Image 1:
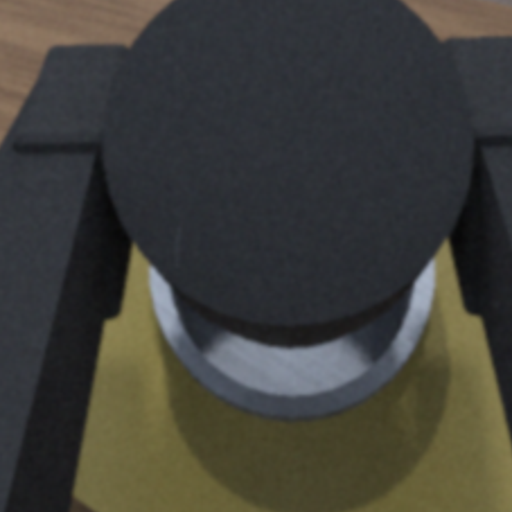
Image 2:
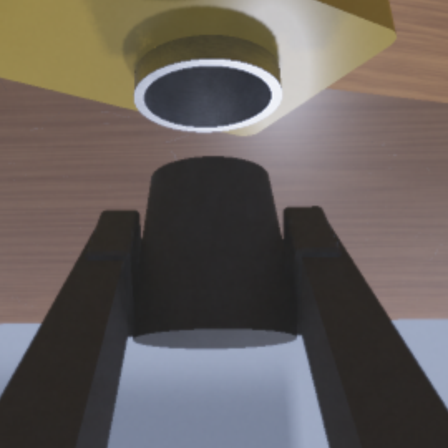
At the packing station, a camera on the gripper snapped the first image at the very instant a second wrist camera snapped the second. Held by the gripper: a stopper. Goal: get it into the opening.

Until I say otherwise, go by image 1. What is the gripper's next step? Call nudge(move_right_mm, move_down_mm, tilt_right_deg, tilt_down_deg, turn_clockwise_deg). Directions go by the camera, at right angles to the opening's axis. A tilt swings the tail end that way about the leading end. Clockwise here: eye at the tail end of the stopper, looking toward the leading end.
nudge(0.0, 0.1, 0, 0, 0)
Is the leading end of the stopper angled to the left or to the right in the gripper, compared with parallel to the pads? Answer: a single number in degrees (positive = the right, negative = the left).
0
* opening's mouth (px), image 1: [290, 261]
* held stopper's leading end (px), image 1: [290, 222]
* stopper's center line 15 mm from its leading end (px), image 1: [288, 177]
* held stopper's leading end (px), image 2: [209, 179]
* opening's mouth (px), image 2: [207, 99]
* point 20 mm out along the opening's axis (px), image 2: [210, 198]
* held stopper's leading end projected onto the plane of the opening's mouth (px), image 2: [207, 99]
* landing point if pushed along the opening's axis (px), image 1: [290, 260]
